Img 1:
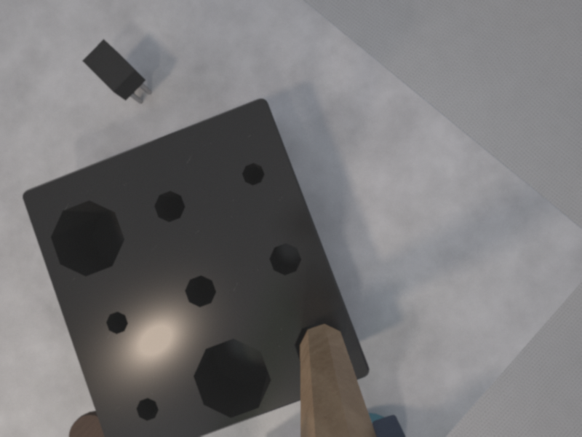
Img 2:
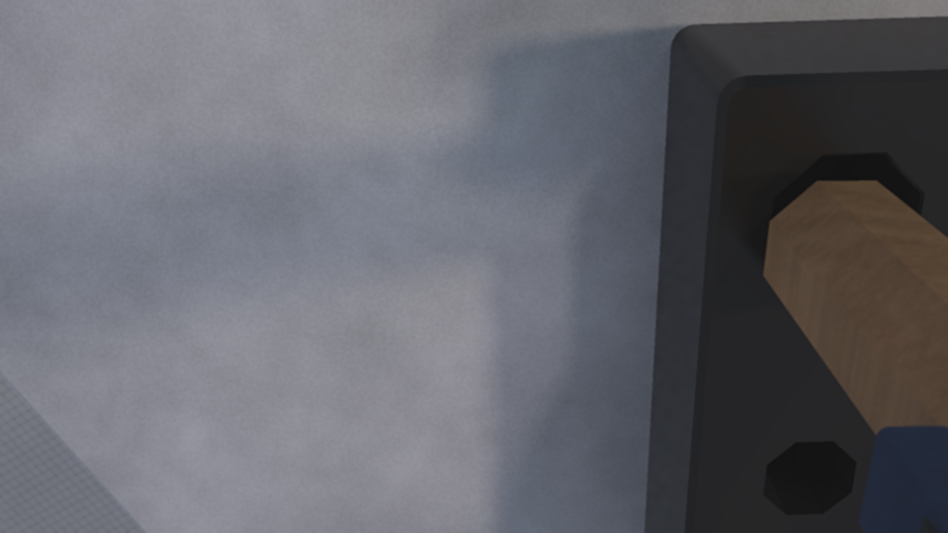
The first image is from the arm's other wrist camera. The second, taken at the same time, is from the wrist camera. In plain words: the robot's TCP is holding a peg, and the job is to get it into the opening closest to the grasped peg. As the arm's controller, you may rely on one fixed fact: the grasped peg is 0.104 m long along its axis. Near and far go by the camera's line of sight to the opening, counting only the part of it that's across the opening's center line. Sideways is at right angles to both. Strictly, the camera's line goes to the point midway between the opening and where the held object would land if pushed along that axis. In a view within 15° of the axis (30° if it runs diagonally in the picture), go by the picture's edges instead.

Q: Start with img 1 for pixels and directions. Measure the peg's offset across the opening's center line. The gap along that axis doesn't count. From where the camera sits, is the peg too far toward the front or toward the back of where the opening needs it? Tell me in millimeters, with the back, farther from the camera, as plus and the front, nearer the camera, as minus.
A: -2.8 mm

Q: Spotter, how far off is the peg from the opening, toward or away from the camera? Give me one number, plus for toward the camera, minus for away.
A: +2.8 mm

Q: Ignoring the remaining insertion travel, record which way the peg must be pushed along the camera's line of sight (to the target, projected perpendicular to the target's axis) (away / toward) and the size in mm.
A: Away, 2.8 mm

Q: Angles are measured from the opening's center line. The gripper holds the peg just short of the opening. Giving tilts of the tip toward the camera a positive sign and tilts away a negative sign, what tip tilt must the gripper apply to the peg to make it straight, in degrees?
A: -2°

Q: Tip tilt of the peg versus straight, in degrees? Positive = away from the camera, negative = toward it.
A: -2°

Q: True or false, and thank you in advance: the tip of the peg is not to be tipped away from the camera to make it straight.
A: False

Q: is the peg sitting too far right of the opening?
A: yes
